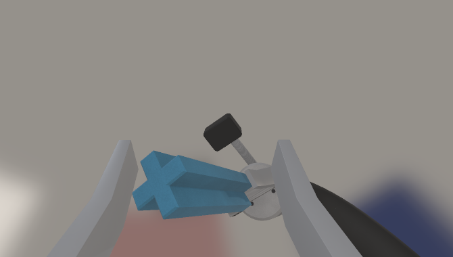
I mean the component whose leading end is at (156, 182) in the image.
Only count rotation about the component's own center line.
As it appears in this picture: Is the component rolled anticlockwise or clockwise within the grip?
anticlockwise
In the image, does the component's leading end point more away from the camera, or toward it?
toward
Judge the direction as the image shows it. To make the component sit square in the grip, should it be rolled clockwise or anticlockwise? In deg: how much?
5.2° clockwise
